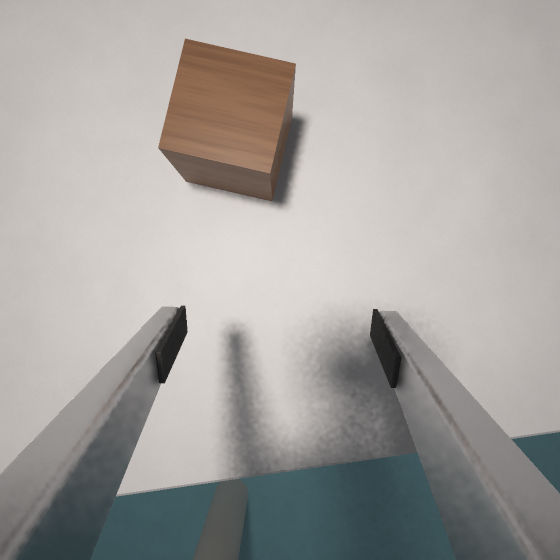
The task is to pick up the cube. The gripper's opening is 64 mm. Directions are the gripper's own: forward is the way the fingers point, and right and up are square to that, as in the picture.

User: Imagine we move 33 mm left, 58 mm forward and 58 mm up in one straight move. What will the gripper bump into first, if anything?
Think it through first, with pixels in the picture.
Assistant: Path of the gripper's tip: (279, 320) to (206, 132)
Height above the table: 87 mm to 59 mm
Nothing is in the way.
Answer: Nothing

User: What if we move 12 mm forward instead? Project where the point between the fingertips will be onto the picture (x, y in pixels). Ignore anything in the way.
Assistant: (279, 305)

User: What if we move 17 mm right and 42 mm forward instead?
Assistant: (317, 275)

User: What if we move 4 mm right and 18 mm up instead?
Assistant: (291, 273)

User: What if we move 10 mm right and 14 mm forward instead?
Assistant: (304, 303)
